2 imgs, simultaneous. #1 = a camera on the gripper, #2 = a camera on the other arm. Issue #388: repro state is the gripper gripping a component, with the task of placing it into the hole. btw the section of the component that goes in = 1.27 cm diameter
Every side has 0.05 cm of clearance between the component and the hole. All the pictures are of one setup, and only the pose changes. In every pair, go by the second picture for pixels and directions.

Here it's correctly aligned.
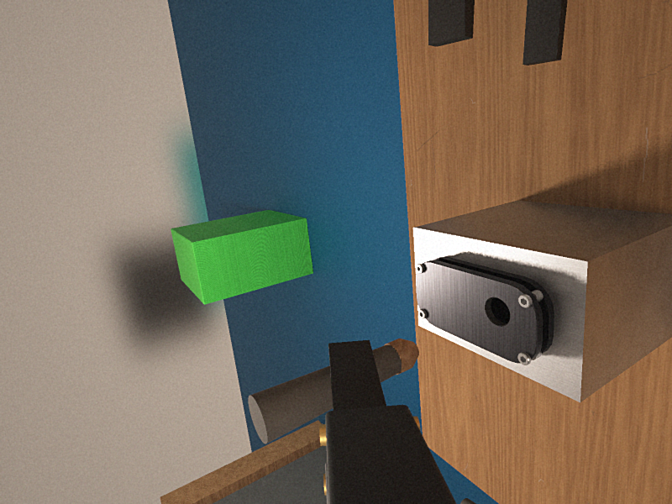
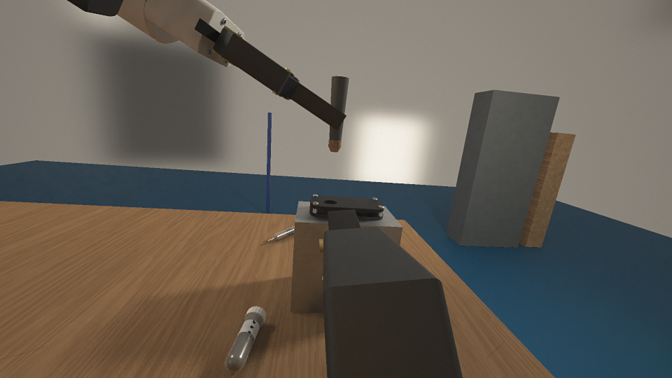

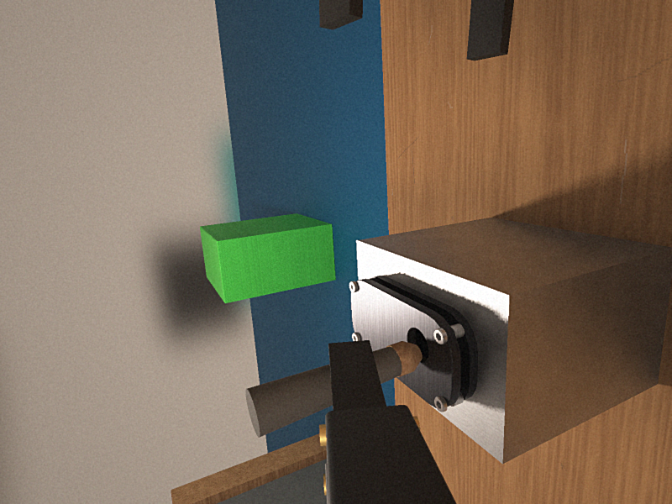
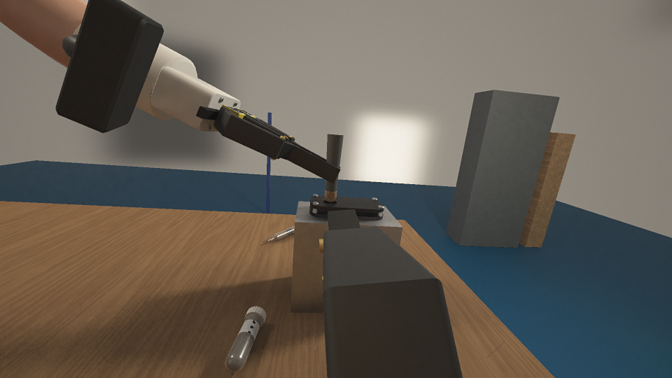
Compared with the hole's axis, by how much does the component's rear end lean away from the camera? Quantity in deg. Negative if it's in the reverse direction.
2
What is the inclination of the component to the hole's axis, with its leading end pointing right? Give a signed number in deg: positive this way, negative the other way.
0
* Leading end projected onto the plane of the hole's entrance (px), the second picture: x=330, y=201
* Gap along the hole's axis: 0.3 mm

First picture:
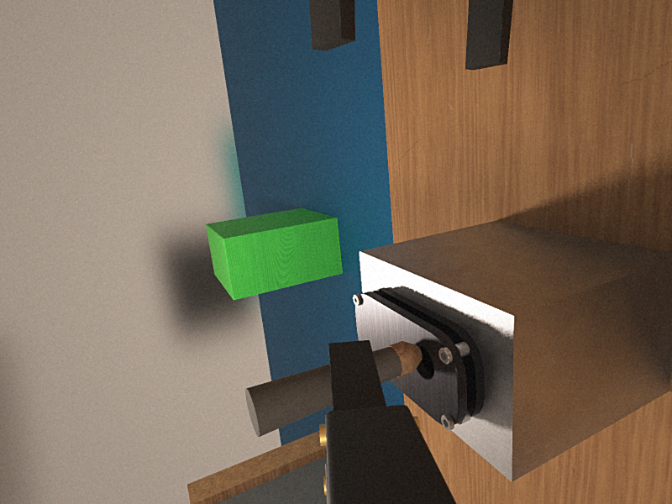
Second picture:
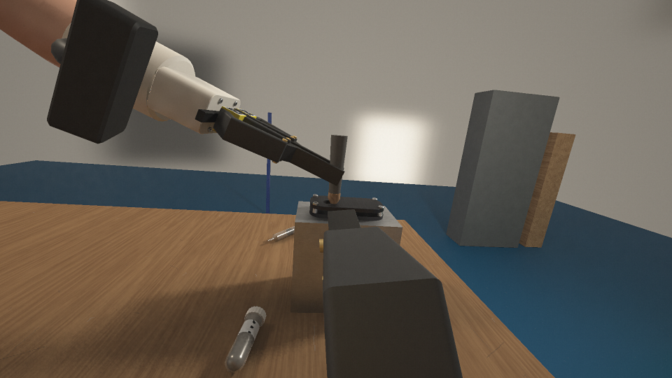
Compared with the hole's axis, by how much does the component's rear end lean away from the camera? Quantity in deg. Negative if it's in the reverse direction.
0
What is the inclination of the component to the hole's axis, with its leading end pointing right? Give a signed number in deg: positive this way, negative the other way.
0
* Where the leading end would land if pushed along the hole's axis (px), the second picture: x=333, y=203
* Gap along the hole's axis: 0.2 mm
